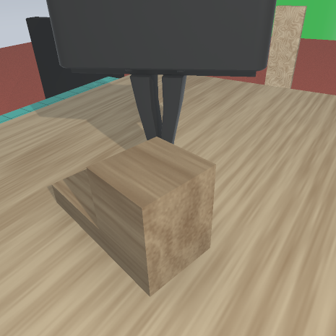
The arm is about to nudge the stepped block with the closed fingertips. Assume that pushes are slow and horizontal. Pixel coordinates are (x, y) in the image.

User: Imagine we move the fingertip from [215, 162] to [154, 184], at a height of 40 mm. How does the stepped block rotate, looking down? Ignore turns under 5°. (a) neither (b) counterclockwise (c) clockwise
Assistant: c
